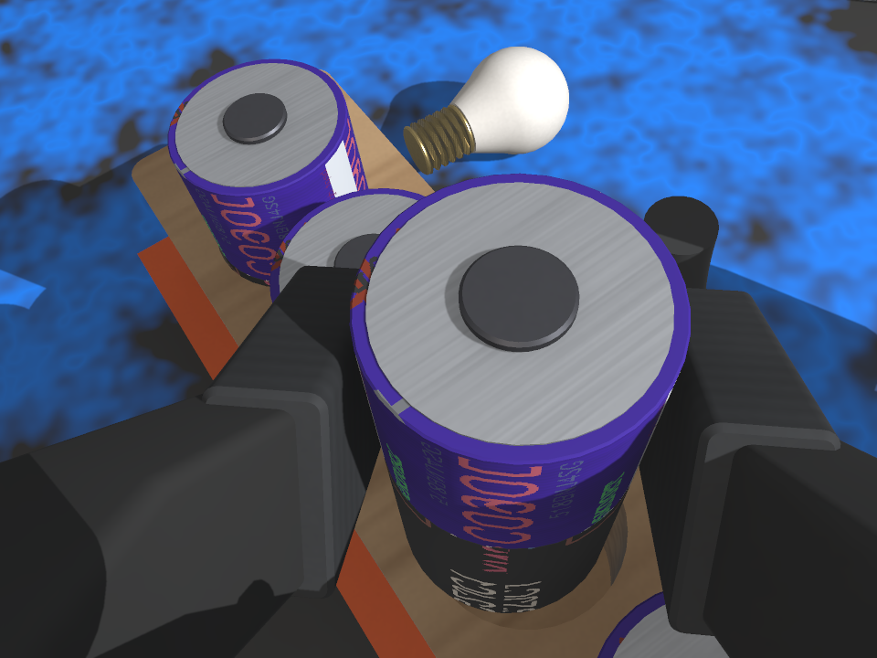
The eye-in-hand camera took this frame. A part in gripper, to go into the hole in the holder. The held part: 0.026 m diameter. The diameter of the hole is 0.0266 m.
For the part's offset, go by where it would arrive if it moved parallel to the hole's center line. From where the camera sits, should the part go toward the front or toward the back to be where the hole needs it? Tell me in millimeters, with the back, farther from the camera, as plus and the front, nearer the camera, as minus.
-0.9 mm
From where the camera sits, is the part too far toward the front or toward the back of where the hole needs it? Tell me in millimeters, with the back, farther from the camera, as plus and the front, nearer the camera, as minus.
+0.9 mm
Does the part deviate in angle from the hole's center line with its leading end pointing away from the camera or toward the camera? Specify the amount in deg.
0°
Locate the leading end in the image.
(504, 508)
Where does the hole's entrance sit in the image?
(524, 523)
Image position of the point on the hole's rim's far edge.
(518, 430)
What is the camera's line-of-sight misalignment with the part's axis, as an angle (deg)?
18°
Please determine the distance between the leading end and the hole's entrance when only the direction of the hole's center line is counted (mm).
4.0 mm
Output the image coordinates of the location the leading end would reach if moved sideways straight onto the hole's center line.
(524, 514)
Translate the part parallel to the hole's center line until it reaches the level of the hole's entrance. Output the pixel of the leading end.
(505, 518)
